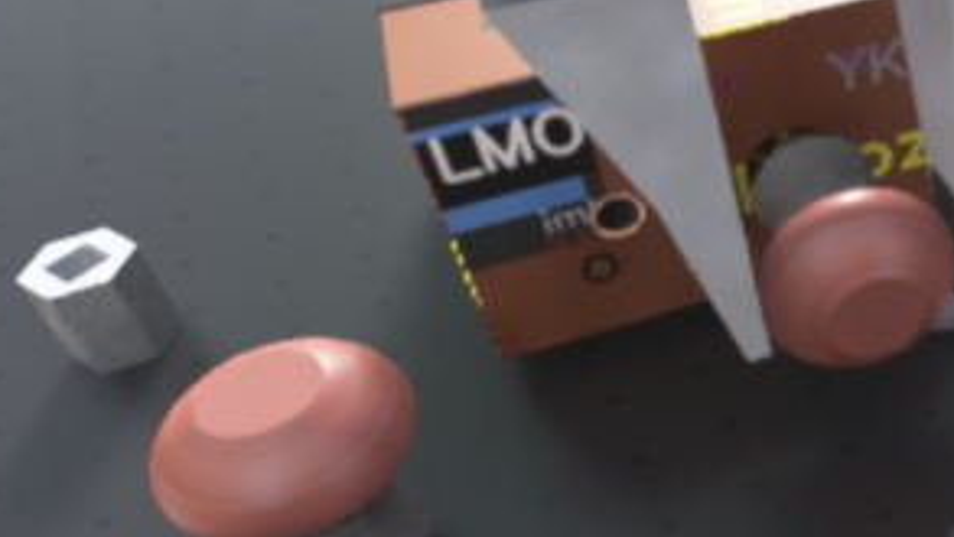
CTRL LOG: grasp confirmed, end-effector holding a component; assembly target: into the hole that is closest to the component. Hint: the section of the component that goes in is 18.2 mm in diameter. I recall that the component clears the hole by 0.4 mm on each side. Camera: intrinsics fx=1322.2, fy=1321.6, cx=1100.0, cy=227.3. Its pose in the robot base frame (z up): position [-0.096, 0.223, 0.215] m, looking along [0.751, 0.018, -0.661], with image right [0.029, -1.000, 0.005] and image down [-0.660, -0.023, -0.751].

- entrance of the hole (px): [793, 167]
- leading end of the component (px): [804, 168]
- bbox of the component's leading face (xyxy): [764, 134, 843, 200]
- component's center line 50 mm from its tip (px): [877, 317]
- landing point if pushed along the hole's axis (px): [802, 164]
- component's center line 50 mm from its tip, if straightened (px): [877, 317]
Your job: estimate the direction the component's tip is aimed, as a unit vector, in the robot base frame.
[0.89, 0.46, 0.00]
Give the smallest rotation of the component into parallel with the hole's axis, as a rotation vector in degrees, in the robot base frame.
[0, 0, 0]
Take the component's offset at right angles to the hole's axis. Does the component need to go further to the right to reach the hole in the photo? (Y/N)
N
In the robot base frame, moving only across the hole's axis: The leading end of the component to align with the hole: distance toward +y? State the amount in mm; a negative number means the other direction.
+1.8
